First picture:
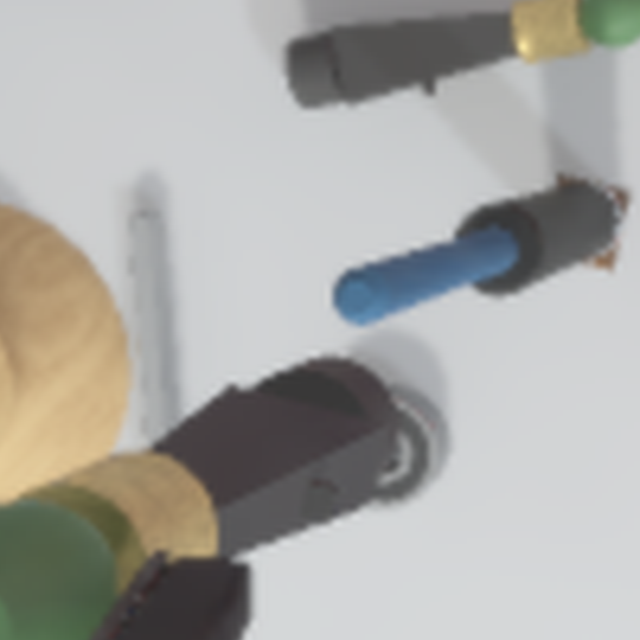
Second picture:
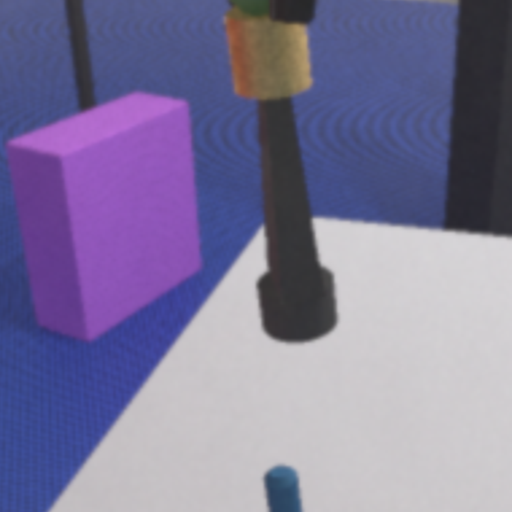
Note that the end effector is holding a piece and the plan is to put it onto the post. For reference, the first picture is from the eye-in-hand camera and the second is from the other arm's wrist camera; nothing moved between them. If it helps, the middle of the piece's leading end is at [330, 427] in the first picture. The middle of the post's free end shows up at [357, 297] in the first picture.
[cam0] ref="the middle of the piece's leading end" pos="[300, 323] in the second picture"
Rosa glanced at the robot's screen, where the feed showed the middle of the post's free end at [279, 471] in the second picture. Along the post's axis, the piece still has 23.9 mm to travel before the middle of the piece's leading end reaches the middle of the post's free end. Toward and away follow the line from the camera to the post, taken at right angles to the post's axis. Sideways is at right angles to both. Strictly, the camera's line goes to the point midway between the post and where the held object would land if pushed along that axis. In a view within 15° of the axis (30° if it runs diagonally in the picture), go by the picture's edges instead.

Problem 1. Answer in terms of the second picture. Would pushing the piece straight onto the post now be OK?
Not yet. Move the piece 6.6 mm left and 8.0 mm towards the camera. Then guide it straight on.
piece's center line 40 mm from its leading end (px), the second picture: [273, 87]
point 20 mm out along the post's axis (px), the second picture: [266, 375]
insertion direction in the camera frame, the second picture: [0.07, 0.85, 0.52]
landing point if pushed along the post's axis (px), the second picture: [313, 437]
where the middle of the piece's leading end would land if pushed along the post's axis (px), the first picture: [406, 386]
